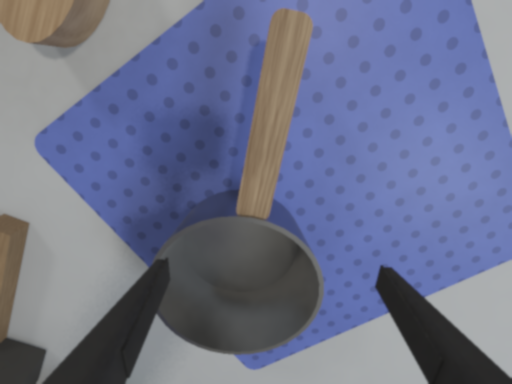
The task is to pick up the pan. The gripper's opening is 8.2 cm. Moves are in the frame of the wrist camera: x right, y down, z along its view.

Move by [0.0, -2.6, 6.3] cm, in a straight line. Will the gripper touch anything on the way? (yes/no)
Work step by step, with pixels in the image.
Path of the gripper's tip: [273, 272] to [267, 200]
Height above the table: 13.5 cm to 6.7 cm
Nothing is in the way.
Answer: no

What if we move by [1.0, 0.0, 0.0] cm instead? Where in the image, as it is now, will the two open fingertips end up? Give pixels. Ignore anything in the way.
[194, 268] and [402, 275]

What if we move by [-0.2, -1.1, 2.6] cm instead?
[182, 230] and [350, 236]
